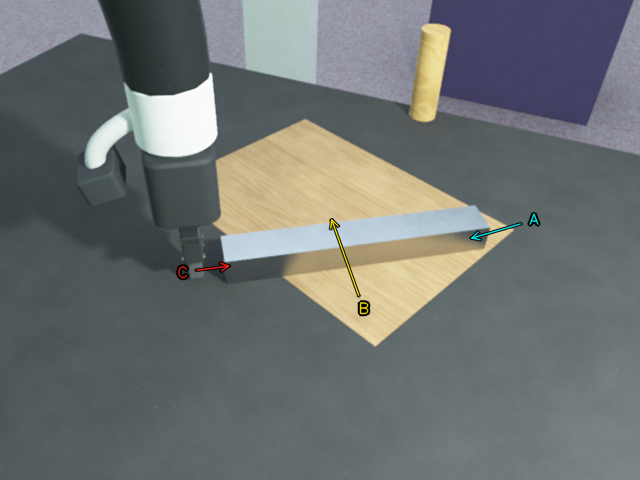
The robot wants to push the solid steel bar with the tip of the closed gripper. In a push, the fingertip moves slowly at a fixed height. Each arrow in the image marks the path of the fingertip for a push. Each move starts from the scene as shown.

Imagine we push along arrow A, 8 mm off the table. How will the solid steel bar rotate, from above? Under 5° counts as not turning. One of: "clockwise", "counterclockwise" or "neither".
neither

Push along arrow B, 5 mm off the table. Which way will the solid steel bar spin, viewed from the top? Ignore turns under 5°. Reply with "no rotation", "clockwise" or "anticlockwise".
clockwise

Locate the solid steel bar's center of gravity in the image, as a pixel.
(357, 242)
